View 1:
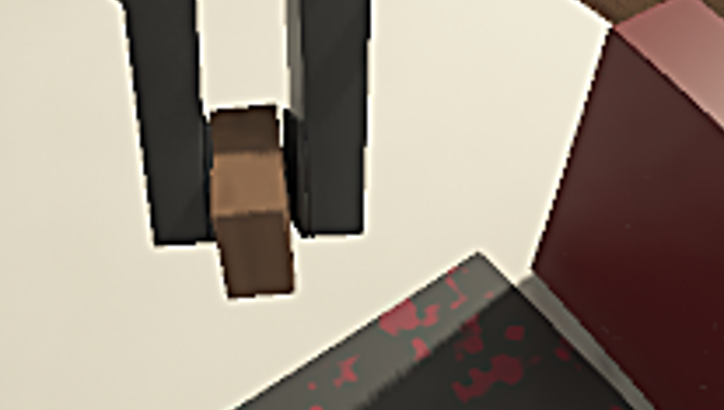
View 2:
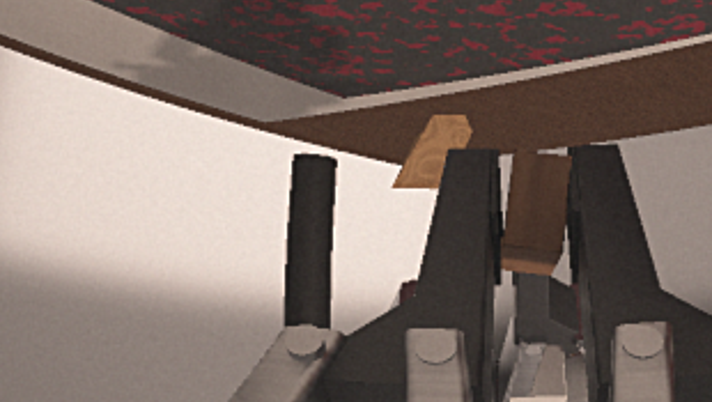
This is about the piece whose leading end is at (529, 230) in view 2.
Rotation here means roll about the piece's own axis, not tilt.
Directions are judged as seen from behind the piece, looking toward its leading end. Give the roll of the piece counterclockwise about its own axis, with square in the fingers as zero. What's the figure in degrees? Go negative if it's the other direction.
-7
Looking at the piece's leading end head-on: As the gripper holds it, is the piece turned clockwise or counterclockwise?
counterclockwise
